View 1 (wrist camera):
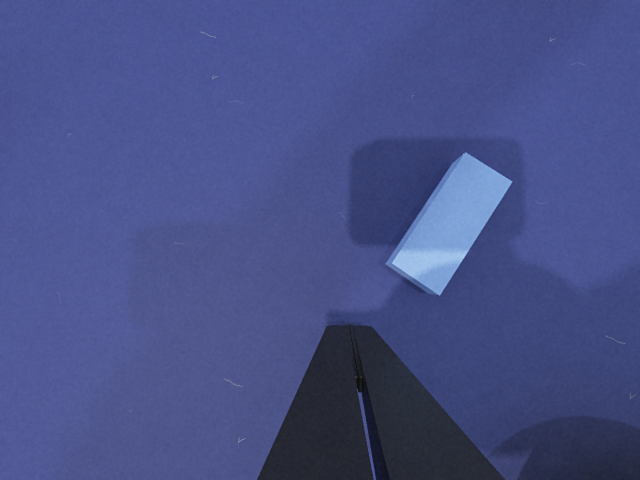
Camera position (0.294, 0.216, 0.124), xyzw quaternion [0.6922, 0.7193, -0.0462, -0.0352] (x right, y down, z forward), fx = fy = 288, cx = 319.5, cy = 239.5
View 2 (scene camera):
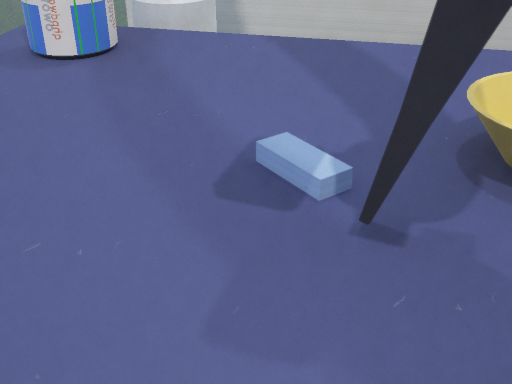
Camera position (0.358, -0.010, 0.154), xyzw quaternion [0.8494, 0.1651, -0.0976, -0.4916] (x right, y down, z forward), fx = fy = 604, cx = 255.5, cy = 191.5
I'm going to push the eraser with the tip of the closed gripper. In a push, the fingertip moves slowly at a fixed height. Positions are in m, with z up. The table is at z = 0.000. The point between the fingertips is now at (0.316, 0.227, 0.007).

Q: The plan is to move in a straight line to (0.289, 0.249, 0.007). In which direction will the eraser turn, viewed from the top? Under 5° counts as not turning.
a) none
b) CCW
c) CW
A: a

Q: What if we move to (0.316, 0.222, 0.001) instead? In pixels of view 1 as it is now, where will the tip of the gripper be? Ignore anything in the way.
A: (336, 327)

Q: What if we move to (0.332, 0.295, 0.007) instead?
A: (525, 379)
